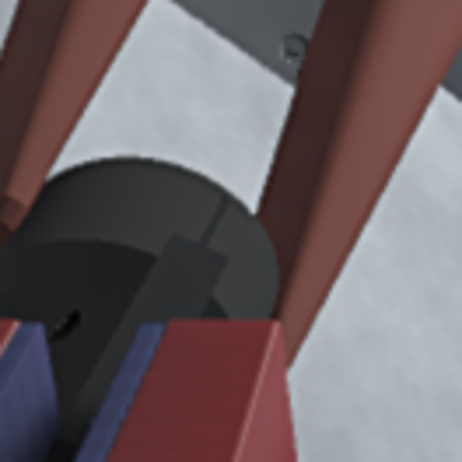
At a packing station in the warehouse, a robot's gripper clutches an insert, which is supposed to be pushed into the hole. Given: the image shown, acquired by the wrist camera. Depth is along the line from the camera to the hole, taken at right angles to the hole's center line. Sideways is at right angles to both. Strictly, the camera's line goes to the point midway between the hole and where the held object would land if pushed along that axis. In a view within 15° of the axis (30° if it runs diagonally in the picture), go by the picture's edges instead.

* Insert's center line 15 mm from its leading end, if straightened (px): (169, 322)
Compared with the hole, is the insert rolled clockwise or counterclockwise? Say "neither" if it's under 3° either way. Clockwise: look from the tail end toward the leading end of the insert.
Counterclockwise
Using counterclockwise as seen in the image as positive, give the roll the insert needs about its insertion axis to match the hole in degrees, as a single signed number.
-14
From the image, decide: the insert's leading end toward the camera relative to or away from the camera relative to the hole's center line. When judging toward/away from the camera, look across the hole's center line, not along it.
Toward
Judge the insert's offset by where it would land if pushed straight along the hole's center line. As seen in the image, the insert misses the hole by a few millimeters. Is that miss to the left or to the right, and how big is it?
To the right, 8.2 mm
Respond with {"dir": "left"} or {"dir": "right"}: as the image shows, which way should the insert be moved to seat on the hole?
{"dir": "left"}
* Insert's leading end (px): (219, 212)
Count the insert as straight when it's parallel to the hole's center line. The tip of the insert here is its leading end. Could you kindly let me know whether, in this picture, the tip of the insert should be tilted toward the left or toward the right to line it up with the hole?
The tip should be tilted toward the left.
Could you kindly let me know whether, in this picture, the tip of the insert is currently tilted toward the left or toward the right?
The tip is tilted toward the right.
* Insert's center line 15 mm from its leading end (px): (166, 310)
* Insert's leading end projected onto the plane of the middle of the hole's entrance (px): (225, 200)
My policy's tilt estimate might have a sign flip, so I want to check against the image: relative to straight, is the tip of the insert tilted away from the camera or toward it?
The tip is tilted away from the camera.
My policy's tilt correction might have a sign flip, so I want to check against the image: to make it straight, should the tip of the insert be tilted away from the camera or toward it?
The tip should be tilted toward the camera.
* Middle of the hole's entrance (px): (66, 328)
